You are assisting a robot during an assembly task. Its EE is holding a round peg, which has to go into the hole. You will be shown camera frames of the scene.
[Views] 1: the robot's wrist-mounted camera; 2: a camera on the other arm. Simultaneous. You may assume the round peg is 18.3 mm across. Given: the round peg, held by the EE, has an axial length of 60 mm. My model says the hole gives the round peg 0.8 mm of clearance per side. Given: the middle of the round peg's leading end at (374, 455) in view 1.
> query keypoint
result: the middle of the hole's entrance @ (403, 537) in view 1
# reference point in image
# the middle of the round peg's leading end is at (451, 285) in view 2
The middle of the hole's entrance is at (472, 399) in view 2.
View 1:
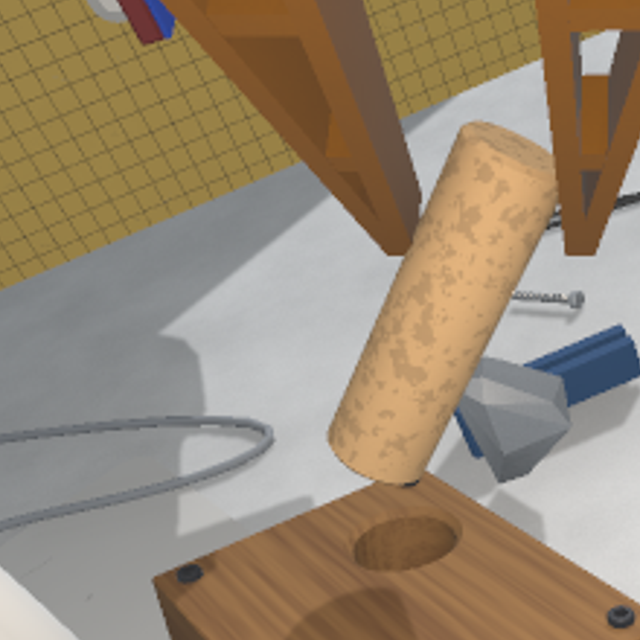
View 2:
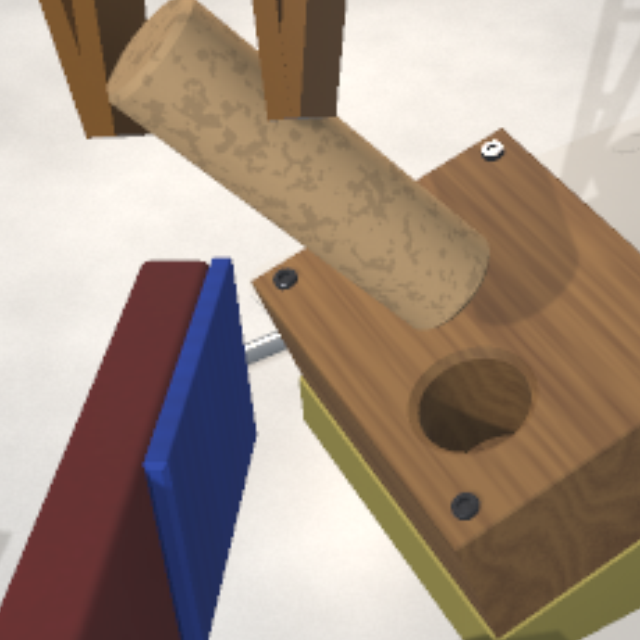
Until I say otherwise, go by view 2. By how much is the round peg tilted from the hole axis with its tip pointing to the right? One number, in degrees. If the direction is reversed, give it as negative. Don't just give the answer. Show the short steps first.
Tip at (451, 285)
50 mm back along its center line: (202, 90)
If it were straight, that would be at (359, 34)
The difference has a component of 171.4 px to the left
At about 7.4 px/mm, that's 171.4 / 7.4 = 23.2 mm
Its back end leans asin(23.2 / 50) = 28° that way, so its tip points to the right
Answer: 28
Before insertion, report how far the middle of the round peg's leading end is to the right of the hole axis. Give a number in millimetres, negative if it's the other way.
3.5
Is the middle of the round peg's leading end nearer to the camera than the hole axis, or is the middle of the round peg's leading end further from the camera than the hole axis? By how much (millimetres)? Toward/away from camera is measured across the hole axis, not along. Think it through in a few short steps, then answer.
View 2: tip at (451, 285), hole at (472, 399)
View 1: tip at (374, 455), hole at (403, 537)
Let g be the gap along the axis, d the offset away from view 2's camera, and s the offset to the right in view 2
s ≈ 3.5 mm
In view 2 it looks 18.3 mm out along the axis: 0.63 g + 0.78 d - 0.01 s = 18.3
In view 1 it looks 15.2 mm out along the axis: 0.85 g - 0.52 d - 0.09 s = 15.2
Solving: g = 21.8 mm, d = 5.9 mm
Answer: further, 5.9 mm
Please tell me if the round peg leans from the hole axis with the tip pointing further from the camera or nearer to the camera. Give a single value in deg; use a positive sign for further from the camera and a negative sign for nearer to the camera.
-14
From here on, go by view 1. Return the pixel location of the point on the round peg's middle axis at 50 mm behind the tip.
(491, 205)
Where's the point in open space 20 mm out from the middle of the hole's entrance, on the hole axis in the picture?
(387, 445)
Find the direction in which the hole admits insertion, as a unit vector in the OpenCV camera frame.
[0.08, 0.88, 0.47]
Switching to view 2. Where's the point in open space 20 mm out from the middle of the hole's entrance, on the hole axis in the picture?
(443, 325)
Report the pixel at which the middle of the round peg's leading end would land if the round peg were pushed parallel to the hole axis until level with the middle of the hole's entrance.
(482, 367)
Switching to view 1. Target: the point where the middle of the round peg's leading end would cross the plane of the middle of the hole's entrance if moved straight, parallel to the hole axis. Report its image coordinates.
(393, 557)
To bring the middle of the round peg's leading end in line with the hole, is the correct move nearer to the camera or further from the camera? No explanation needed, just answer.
further
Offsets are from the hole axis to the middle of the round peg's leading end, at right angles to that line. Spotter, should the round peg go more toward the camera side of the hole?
No
